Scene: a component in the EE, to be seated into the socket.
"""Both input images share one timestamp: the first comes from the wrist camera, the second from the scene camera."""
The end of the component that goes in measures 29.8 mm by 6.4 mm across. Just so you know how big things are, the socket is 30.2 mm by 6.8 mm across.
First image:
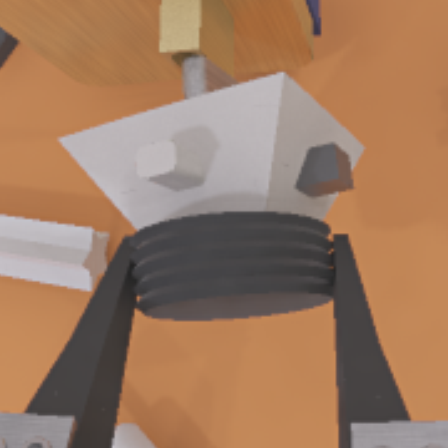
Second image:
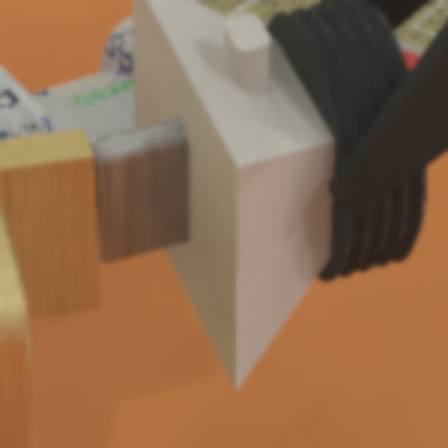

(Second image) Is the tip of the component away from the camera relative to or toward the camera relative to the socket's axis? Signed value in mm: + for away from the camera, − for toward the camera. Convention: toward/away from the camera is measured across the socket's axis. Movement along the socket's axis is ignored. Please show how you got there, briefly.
The second image: tip at [94, 204], socket at [92, 219]
The first image: tip at [216, 77], socket at [199, 73]
Let g be the gap along the axis, d the offset away from the second image's camera, and s the offset downward in the second image
s ≈ -2.6 mm
In the second image it looks 0.8 mm out along the axis: 0.99 g - 0.14 d = 0.8
In the first image it looks 4.3 mm across the axis (right is positive): 0.95 d - 0.31 s = 4.3
Solving: g = 1.3 mm, d = 3.7 mm
Answer: 3.7

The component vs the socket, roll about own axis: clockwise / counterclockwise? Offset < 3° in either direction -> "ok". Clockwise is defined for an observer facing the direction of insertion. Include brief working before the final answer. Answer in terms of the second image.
Across its tip, its midline runs from [89, 193] to [100, 215]
Matched to the socket, that would run from [89, 195] to [99, 213]
So it's rolled about 12° counterclockwise
Answer: counterclockwise

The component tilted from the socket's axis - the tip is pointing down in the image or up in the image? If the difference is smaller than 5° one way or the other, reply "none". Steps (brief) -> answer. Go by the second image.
Tip at [94, 204]
50 mm back along its center line: [347, 136]
If it were straight, that would be at [358, 166]
The difference has a component of 30.7 px up in the image
At about 5.4 px/mm, that's 30.7 / 5.4 = 5.7 mm
Its tail end leans asin(5.7 / 50) = 7° that way, so its tip points down in the image
Answer: down

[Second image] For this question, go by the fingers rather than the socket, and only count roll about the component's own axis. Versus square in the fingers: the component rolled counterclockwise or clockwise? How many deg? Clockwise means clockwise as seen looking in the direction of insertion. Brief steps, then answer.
Across its tip, its midline runs from [89, 193] to [100, 215]
Square in the fingers, that would run from [89, 198] to [99, 210]
So it's rolled about 21° counterclockwise
Answer: counterclockwise, 21°

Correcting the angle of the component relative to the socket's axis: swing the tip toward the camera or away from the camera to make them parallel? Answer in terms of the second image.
away

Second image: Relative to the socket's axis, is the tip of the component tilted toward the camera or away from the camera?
toward
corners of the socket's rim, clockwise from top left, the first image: [167, 54], [195, 51], [227, 90], [202, 92]
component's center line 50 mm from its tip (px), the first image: [238, 277]
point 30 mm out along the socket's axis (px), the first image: [198, 191]
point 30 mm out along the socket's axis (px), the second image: [252, 195]
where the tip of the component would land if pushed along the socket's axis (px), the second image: [87, 205]
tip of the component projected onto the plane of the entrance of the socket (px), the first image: [216, 71]

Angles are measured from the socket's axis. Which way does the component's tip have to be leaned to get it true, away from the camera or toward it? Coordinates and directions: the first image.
Toward
